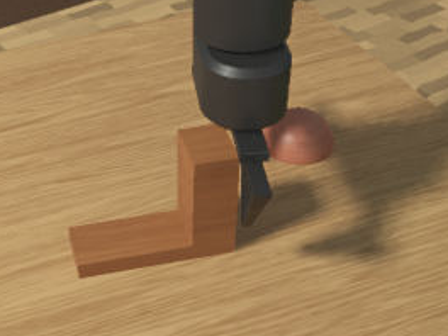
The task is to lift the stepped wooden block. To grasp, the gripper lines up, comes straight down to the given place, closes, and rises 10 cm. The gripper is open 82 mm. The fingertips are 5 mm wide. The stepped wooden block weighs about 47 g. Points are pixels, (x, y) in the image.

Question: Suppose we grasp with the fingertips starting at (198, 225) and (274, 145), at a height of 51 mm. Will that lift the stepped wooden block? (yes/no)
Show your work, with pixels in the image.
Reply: Way in: clear.
The fingers overlap it by 16 mm from their tips.
They meet a corner or a slope.
That's too steep for friction to hold.
Answer: no
